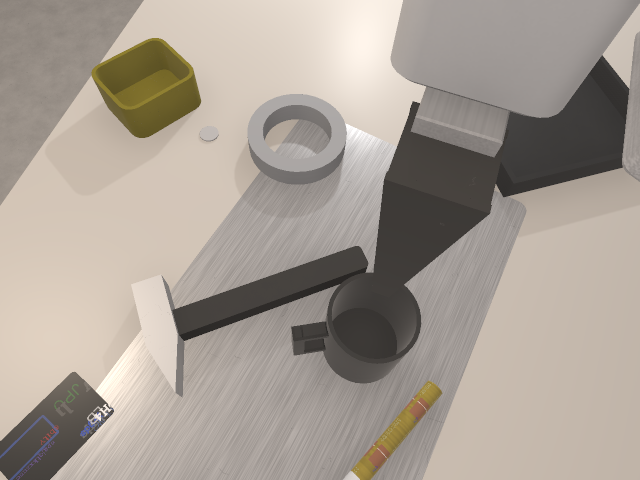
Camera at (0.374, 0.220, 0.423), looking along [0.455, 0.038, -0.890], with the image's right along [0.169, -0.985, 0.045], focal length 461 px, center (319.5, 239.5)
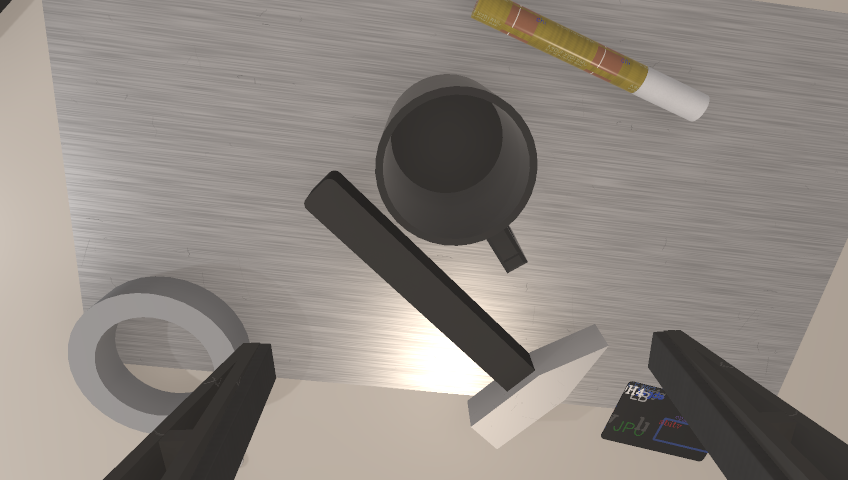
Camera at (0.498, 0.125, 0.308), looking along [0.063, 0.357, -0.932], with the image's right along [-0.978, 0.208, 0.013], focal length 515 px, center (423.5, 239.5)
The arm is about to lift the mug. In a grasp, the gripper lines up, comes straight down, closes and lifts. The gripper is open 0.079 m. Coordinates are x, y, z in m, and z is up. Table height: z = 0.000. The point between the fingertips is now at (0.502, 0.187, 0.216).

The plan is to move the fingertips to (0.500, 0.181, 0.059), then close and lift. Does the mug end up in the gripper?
No.

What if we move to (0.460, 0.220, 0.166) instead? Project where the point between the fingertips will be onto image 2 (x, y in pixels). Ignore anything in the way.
(597, 326)

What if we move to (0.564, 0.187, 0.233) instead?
(140, 469)
